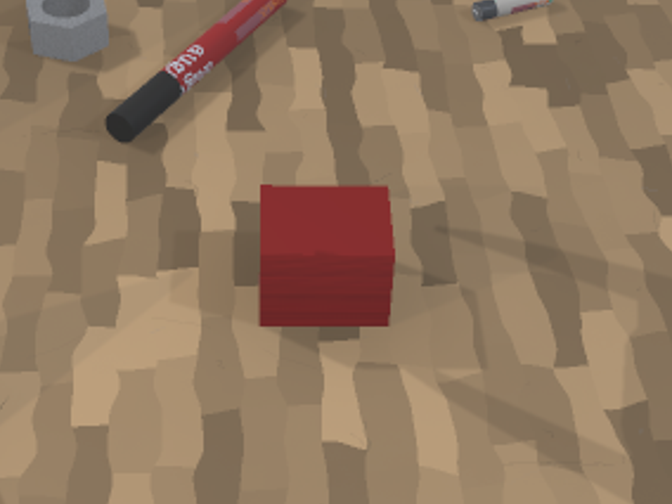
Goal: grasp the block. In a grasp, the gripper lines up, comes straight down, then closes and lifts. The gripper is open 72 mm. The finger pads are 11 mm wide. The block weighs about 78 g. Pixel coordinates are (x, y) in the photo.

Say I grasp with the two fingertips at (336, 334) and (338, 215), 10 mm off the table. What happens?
It's held firmly, and lifts cleanly.
